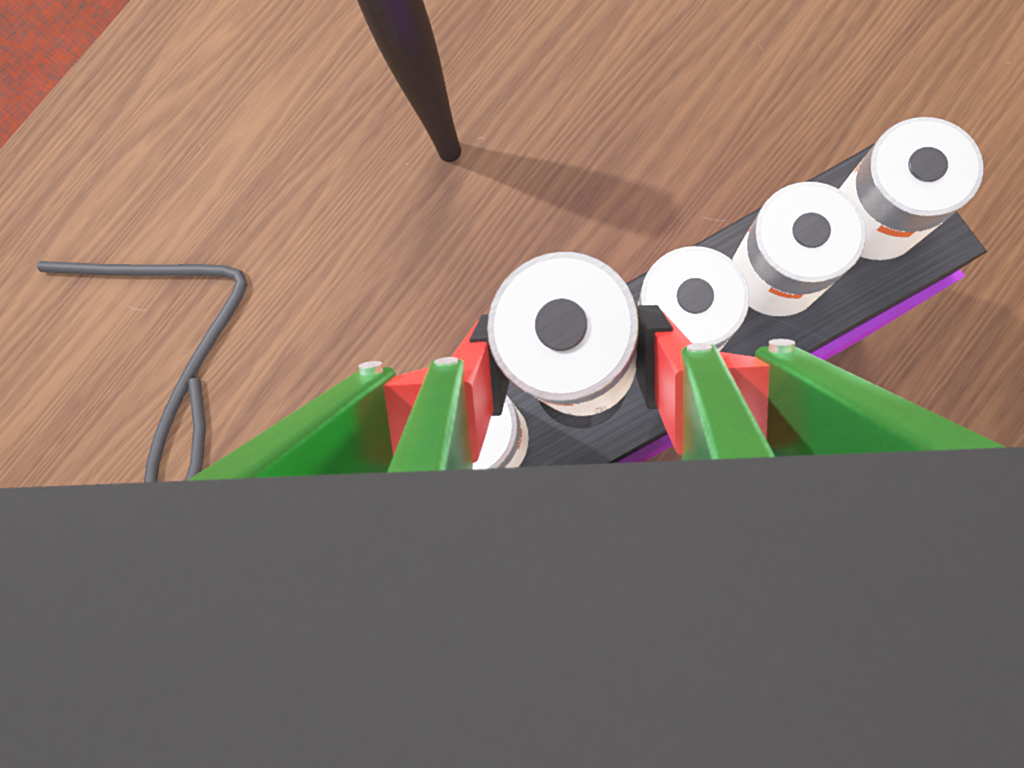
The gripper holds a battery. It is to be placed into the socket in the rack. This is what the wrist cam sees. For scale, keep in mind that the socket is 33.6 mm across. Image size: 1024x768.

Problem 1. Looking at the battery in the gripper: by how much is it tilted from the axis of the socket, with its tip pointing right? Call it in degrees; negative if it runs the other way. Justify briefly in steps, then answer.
Tip at (581, 361)
50 mm back along its center line: (566, 333)
If it were straight, that would be at (579, 317)
The difference has a component of 13.3 px left
At about 4.3 px/mm, that's 13.3 / 4.3 = 3.1 mm
Its back end leans asin(3.1 / 50) = 4° that way, so its tip points right
So: 4
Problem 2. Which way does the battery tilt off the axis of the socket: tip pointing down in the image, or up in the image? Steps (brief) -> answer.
Tip at (581, 361)
50 mm back along its center line: (566, 333)
If it were straight, that would be at (579, 317)
The difference has a component of 15.4 px down in the image
At about 4.15 px/mm, that's 15.4 / 4.15 = 3.7 mm
Its back end leans asin(3.7 / 50) = 4° that way, so its tip points up in the image
So: Up
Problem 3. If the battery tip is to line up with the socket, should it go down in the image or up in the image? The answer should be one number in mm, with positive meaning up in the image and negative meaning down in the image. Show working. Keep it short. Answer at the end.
Tip at (581, 361), socket at (580, 382)
Gap along the axis ≈ 42.4 mm
Pushed straight in, it lands at (582, 385)
Its miss has a component of 2.8 px down in the image
Scale that way ≈ 2.7 px/mm
Offset = 2.8 / 2.7 = 1.0 mm
So: 1.0
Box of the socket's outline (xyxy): [535, 338, 626, 428]
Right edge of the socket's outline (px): (627, 381)
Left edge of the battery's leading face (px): (528, 363)
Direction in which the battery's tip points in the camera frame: [0.17, 0.10, 0.98]
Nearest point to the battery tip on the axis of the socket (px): (579, 358)
